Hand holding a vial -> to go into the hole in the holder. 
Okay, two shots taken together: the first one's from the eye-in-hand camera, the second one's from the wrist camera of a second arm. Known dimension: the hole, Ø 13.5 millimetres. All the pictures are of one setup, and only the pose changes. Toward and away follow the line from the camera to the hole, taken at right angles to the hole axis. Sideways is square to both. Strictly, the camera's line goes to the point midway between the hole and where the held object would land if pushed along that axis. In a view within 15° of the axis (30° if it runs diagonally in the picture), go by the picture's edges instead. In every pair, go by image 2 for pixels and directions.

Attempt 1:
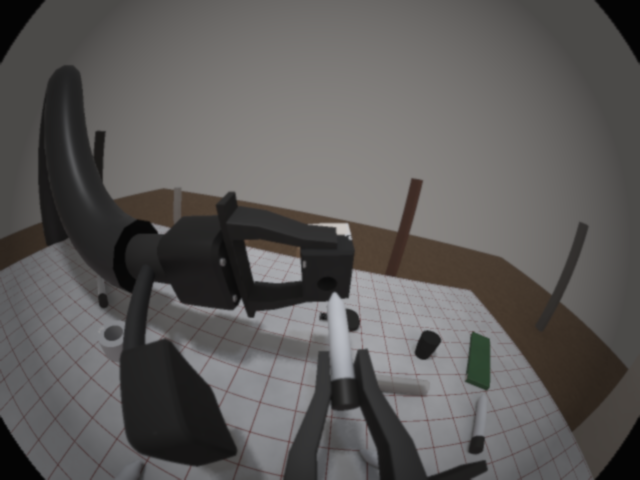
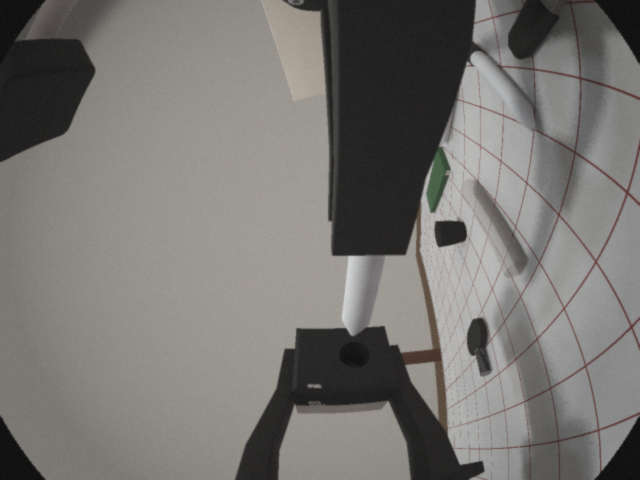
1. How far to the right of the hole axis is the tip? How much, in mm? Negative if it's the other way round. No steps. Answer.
-2.5
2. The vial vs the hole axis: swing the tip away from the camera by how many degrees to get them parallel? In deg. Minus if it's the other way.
0
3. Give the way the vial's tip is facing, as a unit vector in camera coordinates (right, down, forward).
[-0.01, 0.86, 0.51]

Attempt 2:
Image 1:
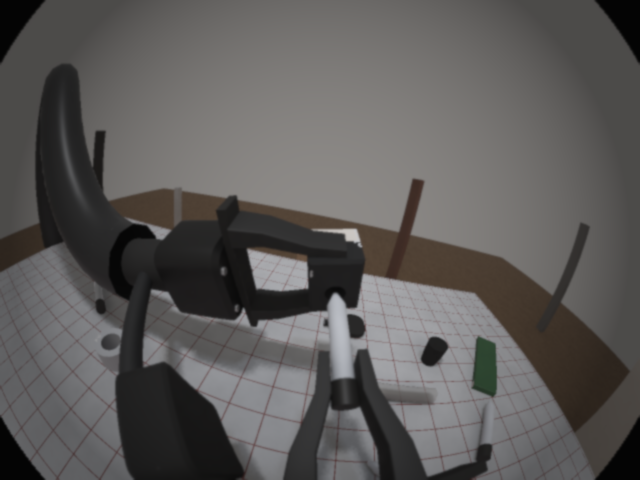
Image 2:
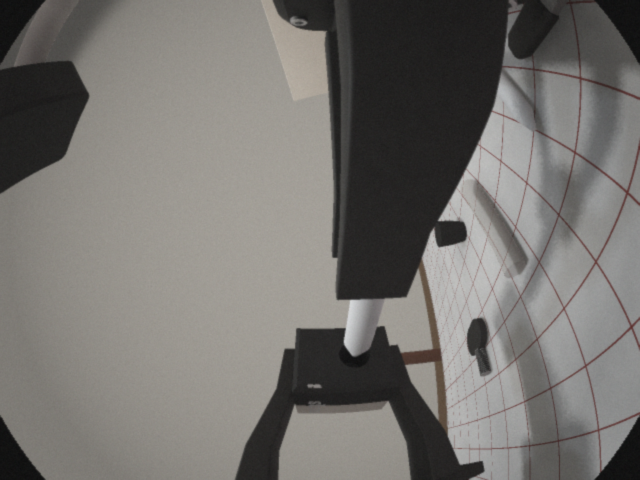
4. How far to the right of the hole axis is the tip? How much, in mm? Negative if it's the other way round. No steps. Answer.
0.0
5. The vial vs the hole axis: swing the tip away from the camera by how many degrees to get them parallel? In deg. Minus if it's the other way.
0
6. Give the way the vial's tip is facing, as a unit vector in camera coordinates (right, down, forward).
[-0.01, 0.86, 0.51]

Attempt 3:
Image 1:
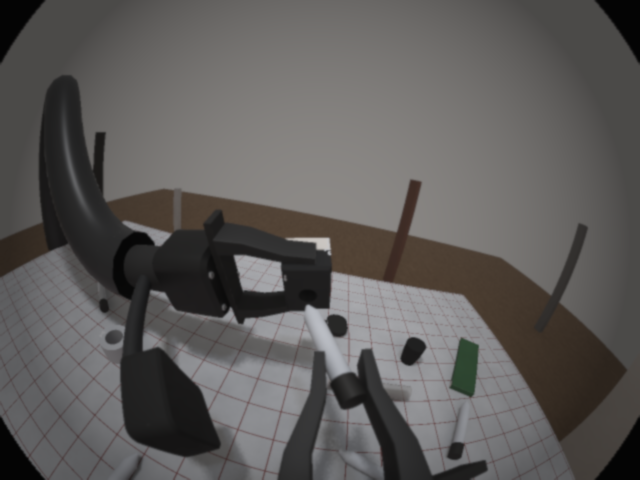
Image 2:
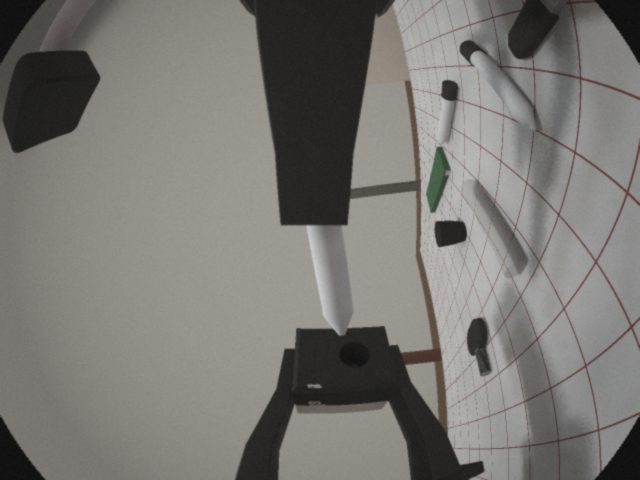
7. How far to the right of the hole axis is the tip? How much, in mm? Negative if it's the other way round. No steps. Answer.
-6.7
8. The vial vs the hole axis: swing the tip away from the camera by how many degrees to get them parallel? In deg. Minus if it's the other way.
14
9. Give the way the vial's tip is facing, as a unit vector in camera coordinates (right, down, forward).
[0.17, 0.96, 0.24]

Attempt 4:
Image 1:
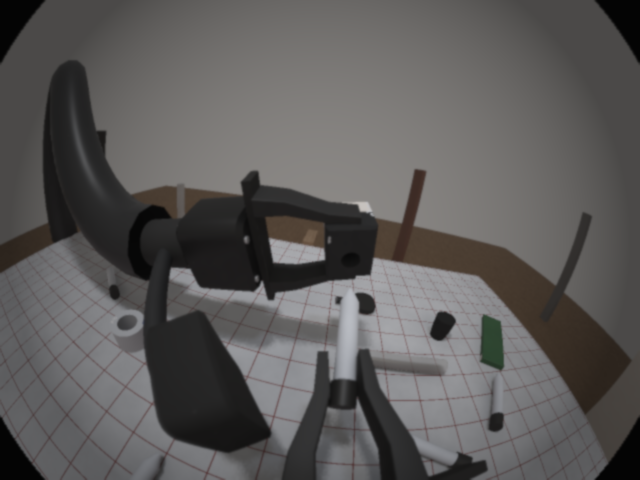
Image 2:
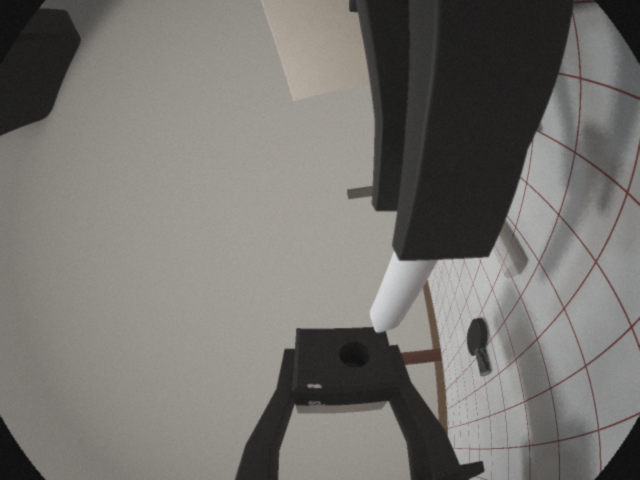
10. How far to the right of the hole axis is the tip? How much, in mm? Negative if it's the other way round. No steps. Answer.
6.2
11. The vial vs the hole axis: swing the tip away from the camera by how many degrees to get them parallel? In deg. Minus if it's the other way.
-7
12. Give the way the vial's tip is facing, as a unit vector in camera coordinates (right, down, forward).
[-0.07, 0.77, 0.64]
